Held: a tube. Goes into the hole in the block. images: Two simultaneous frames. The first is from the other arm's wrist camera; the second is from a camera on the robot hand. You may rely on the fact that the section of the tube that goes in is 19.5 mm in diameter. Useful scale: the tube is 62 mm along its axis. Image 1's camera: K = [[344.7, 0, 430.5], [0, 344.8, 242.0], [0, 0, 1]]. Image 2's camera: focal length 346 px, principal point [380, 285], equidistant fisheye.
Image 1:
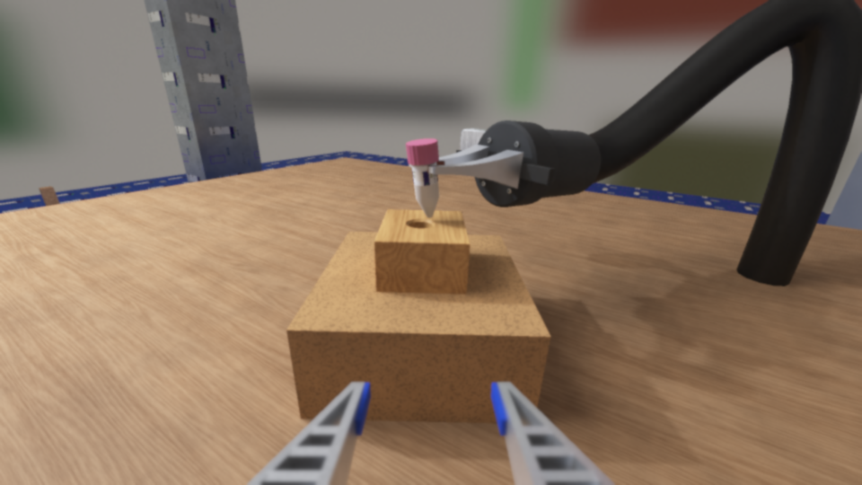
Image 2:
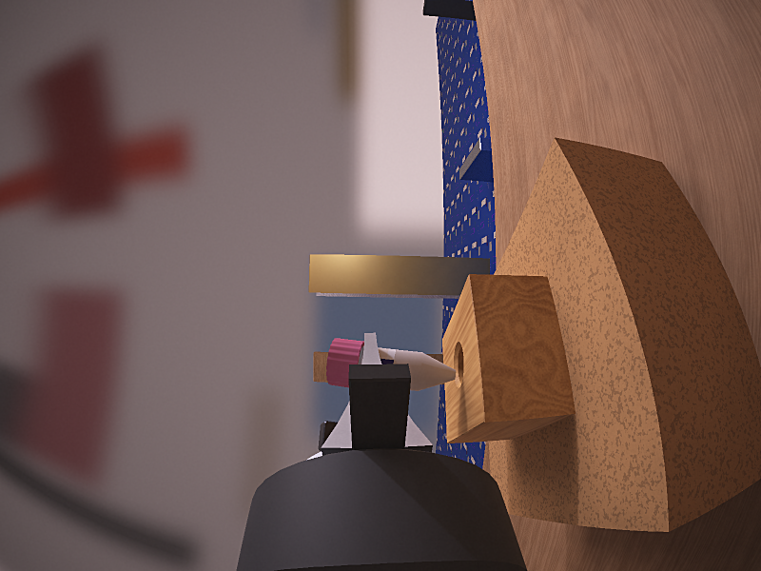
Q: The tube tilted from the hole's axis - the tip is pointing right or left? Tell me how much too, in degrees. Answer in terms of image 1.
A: 7 degrees right

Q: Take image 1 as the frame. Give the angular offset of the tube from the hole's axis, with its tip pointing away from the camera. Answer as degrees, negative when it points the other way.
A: 5

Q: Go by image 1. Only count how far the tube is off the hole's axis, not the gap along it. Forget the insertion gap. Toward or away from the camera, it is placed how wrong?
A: Too far away from the camera
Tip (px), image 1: [429, 216]
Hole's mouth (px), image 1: [420, 223]
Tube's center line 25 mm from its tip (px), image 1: [426, 188]
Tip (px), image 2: [455, 374]
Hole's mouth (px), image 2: [458, 364]
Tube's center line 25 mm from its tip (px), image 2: [405, 370]
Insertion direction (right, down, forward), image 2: [1.00, 0.02, 0.00]
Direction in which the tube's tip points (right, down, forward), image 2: [0.99, 0.09, -0.14]
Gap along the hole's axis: 3.6 mm
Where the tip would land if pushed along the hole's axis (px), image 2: [462, 374]
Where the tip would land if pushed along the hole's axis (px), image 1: [429, 220]
